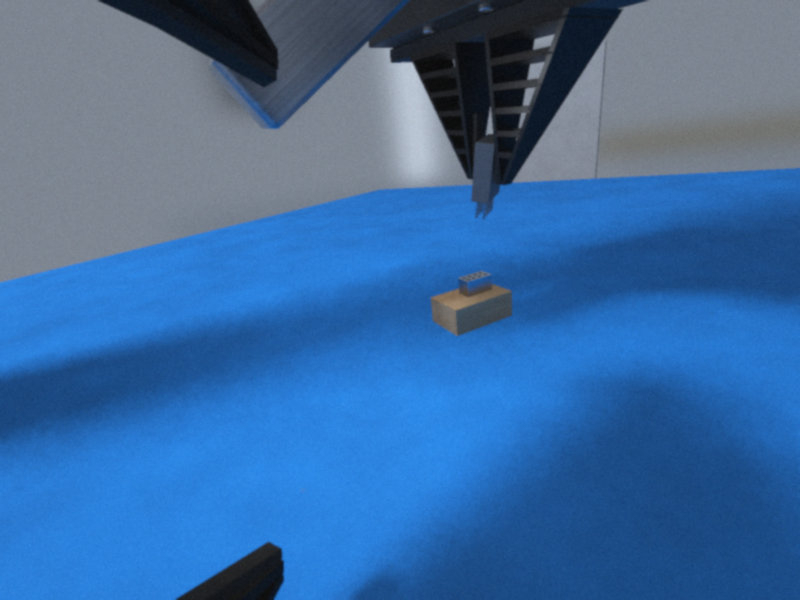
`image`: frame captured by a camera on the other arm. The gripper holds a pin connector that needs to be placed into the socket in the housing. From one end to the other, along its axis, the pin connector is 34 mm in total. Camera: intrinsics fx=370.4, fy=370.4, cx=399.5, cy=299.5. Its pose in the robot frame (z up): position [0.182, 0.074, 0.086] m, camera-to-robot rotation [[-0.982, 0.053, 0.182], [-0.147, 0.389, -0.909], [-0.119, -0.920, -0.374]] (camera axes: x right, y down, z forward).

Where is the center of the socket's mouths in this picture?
(474, 276)
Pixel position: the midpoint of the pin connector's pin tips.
(483, 213)
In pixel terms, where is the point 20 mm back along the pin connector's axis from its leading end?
(487, 171)
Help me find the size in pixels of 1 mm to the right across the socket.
2.0
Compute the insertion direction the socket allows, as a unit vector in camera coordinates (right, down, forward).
[0.12, 0.92, 0.37]
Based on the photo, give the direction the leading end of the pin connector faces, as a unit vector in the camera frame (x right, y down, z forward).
[0.05, 0.80, 0.60]
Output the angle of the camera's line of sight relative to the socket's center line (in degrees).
71°
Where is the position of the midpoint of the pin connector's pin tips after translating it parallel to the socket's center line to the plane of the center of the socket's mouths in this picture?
(485, 276)
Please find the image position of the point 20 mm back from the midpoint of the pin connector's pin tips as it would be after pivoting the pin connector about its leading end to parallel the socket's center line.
(482, 169)
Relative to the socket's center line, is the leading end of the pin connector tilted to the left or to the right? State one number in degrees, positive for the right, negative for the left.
-7
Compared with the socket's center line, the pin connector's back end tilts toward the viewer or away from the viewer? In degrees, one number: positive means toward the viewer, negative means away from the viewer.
14
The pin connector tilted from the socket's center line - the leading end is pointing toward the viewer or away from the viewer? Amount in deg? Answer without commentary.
Away, 14°
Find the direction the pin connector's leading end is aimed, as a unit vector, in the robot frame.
[0.11, -0.25, -0.96]
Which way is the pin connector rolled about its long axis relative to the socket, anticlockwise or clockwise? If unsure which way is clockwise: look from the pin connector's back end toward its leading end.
Anticlockwise
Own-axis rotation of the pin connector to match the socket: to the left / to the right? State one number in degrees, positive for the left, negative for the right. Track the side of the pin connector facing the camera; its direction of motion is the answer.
31
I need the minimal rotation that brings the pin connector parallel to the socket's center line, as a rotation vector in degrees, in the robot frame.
[14, 6, 0]
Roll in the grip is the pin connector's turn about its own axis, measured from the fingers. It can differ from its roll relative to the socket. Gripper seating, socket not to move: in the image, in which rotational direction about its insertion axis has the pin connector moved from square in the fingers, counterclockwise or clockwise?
Counterclockwise
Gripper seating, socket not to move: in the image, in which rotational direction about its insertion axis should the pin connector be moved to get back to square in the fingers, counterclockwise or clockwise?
Clockwise
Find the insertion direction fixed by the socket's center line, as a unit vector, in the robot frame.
[0.00, 0.00, -1.00]
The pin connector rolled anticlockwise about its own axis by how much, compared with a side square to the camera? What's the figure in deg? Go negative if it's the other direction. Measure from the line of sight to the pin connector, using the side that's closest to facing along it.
-18
